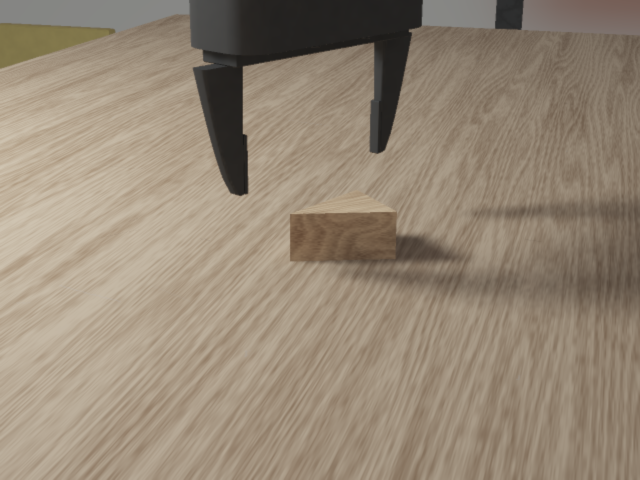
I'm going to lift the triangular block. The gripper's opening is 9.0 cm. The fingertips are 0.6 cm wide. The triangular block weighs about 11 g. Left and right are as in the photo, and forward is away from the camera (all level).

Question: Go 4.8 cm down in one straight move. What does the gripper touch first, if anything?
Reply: The table
